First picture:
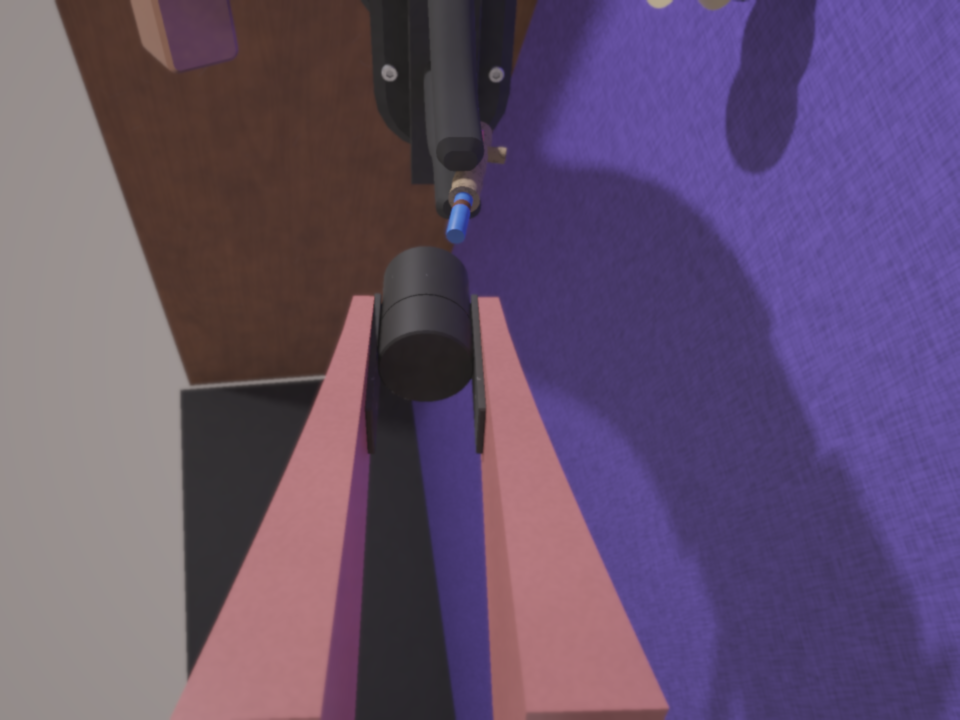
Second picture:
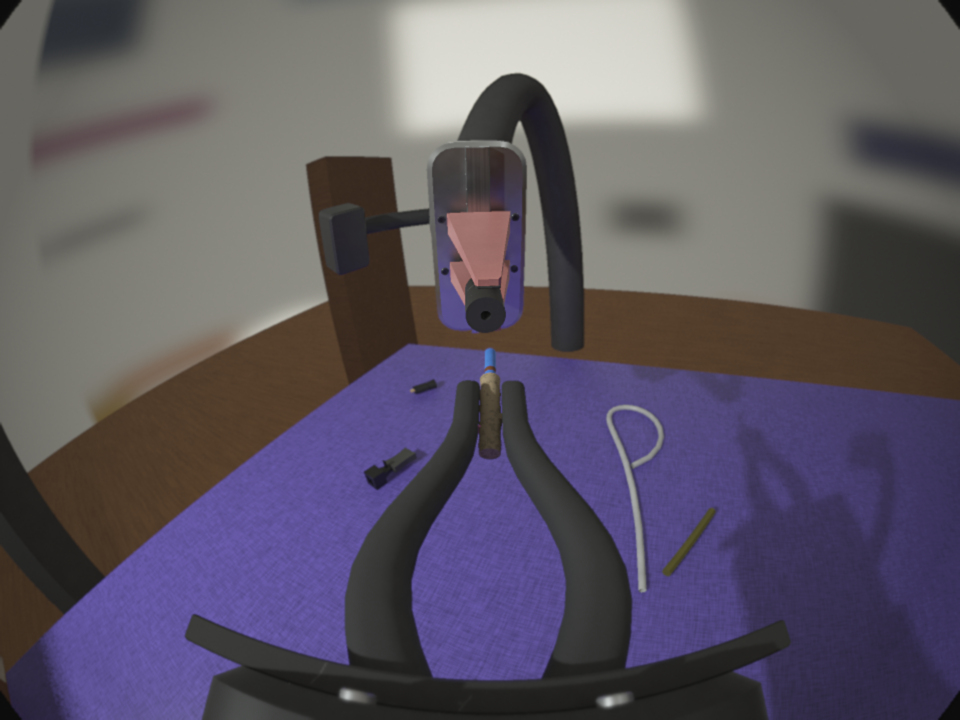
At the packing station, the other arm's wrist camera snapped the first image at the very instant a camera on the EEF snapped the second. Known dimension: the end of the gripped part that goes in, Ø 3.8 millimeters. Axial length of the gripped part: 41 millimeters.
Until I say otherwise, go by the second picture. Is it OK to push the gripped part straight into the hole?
No. Tilt the gripped part's back end 5° right and 9° closer to the camera, pivoting on its leading end. Move the gripped part 0.6 cm closer to the camera. Then push it straight in.

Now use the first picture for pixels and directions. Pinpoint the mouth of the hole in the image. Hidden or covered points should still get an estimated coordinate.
(426, 282)

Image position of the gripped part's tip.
(455, 236)

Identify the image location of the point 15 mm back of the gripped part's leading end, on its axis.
(465, 194)

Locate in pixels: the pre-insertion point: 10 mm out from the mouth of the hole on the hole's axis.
(426, 252)

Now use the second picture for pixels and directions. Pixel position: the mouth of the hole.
(485, 315)

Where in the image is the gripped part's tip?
(490, 352)

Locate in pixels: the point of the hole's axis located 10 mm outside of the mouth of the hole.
(487, 328)

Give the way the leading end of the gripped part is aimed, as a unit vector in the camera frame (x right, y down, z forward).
[0.02, -0.70, 0.71]

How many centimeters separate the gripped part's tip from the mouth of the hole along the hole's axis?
1.7 cm

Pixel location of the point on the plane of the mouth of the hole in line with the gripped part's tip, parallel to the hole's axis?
(487, 328)

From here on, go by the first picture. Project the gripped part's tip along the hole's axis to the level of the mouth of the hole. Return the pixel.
(457, 285)

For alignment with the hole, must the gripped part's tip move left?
Yes

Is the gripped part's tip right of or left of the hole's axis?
Right
